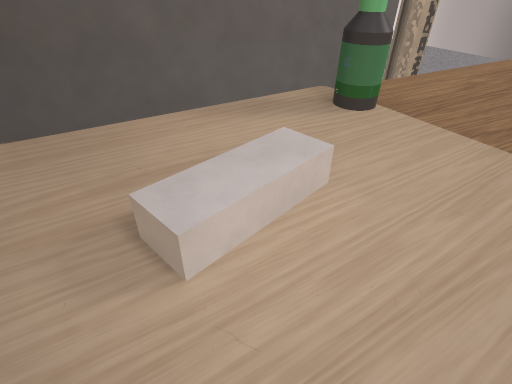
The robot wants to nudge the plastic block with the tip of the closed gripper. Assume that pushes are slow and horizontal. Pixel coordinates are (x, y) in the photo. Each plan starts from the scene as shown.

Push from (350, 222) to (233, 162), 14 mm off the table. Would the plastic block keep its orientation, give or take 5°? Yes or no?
No

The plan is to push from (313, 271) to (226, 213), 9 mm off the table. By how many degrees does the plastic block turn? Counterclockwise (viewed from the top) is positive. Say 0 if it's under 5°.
-22

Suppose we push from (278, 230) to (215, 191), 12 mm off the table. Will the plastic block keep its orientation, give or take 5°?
No.
